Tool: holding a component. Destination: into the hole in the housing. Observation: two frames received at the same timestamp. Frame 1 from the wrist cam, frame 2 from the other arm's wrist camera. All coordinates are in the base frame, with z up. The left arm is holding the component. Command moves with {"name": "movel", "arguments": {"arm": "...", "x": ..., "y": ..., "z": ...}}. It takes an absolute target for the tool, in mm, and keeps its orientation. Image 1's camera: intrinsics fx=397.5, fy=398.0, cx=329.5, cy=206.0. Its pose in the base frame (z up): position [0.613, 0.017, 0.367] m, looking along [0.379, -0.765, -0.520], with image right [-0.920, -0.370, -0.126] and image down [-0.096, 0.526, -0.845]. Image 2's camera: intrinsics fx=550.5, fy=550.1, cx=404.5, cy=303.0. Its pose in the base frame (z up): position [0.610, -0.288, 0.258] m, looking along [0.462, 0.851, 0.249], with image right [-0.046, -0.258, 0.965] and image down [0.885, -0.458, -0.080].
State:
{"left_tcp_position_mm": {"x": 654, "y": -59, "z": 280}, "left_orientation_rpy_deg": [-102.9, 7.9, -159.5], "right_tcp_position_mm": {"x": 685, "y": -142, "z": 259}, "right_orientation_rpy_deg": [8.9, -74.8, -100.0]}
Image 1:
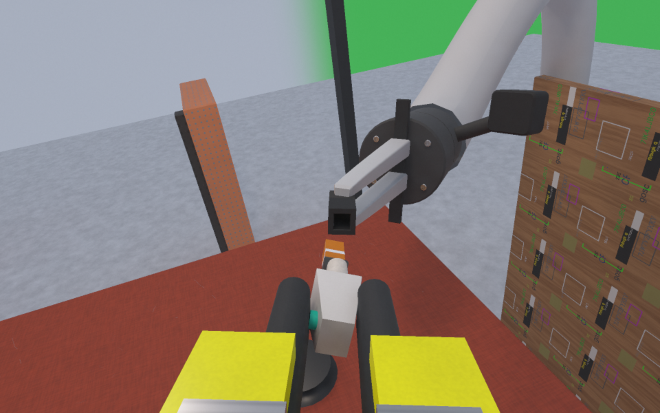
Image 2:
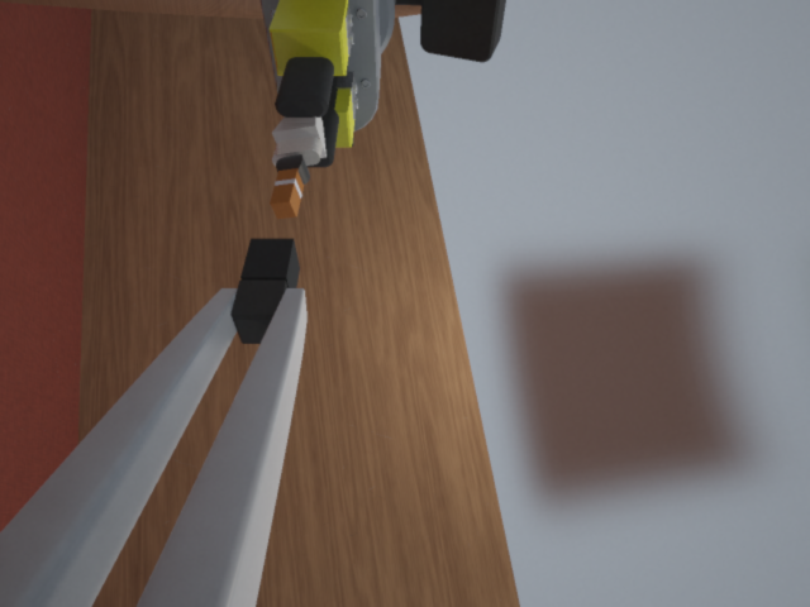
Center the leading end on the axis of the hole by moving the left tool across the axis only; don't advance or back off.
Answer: {"name": "movel", "arguments": {"arm": "left", "x": 650, "y": -61, "z": 281}}

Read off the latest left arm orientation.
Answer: [-102.9, 7.9, -159.5]
